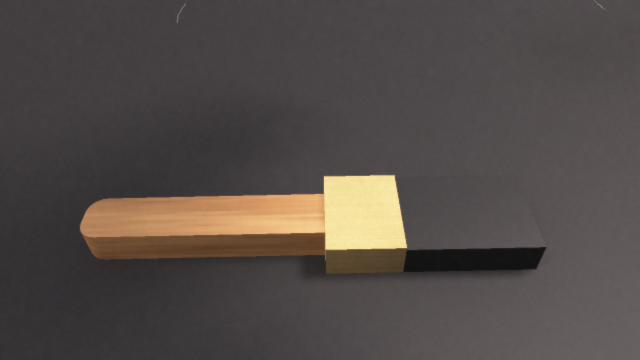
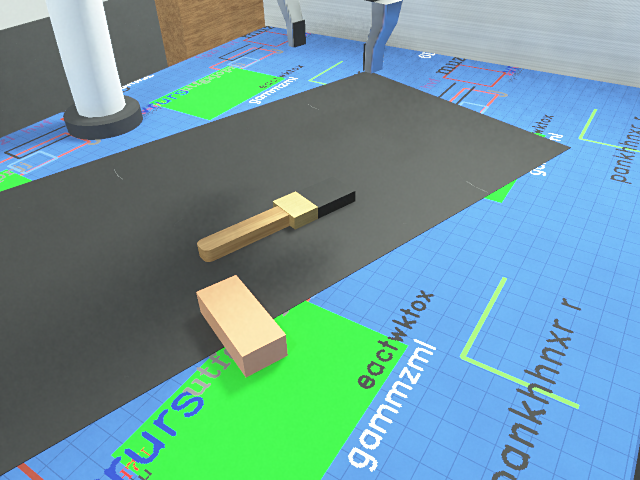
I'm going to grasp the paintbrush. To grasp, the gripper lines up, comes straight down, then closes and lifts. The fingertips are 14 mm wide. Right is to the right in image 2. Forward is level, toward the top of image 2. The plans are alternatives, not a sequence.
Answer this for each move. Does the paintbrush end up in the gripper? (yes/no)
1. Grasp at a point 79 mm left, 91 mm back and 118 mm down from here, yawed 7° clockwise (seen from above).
yes
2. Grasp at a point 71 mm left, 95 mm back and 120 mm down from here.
yes
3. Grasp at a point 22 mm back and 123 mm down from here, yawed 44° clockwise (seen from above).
no
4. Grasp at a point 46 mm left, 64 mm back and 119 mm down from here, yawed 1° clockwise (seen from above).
yes
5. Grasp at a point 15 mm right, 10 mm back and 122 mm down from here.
no
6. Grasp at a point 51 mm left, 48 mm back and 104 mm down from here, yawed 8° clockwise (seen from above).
no
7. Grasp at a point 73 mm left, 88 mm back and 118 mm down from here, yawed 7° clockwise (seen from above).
yes
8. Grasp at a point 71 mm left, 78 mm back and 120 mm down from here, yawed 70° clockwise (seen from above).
no
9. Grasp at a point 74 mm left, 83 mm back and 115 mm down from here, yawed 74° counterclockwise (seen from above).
no
